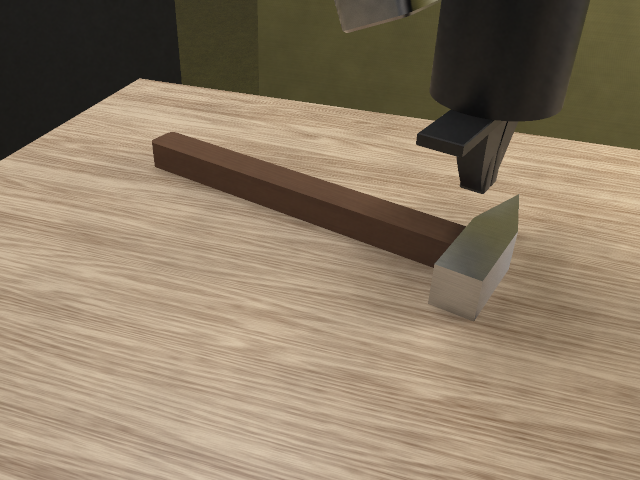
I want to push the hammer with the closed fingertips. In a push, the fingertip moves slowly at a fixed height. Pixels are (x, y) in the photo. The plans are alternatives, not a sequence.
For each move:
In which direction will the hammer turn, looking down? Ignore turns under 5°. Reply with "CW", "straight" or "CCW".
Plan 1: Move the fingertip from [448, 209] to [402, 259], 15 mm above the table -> CCW
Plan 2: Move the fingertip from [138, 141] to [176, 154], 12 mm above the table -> straight
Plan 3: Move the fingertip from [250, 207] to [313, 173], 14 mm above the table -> CW
